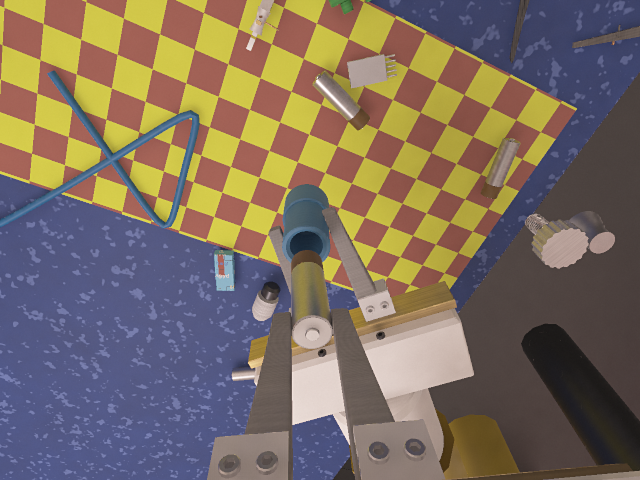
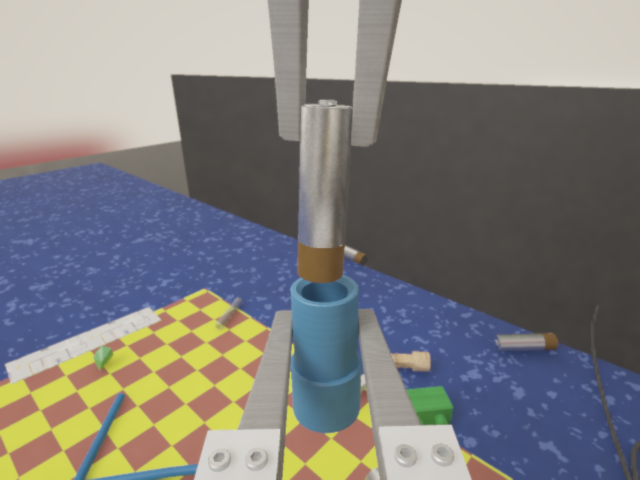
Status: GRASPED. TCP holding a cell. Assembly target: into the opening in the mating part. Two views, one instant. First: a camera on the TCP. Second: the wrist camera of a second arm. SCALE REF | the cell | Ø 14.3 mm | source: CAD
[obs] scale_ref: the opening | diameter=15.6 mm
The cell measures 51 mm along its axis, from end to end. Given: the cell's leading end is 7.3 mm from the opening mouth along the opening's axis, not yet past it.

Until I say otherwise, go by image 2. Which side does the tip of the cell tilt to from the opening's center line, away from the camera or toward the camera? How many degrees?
2° toward

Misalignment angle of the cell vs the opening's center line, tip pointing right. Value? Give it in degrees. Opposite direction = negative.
-3

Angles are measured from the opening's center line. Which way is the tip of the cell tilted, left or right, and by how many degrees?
Left, 3 degrees

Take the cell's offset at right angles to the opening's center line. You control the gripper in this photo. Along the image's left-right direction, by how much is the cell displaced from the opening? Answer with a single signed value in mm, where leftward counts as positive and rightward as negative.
+1.4 mm

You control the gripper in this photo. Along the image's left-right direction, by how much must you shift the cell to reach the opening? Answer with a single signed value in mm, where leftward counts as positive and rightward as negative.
-1.4 mm

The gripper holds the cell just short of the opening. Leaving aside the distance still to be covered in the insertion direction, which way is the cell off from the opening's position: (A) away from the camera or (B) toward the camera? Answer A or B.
B

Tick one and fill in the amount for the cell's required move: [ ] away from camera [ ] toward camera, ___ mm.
Away from camera, 4.1 mm
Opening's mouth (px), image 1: (306, 247)
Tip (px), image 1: (306, 263)
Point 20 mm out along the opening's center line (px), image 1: (306, 270)
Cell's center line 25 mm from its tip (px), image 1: (309, 293)
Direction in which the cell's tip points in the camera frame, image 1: [-0.07, -0.42, 0.90]
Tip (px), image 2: (320, 273)
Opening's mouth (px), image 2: (324, 287)
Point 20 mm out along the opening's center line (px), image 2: (323, 230)
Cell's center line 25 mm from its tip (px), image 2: (323, 196)
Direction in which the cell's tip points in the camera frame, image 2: [-0.04, 0.93, 0.36]
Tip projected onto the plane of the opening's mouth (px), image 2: (320, 293)
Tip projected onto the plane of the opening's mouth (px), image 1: (306, 255)
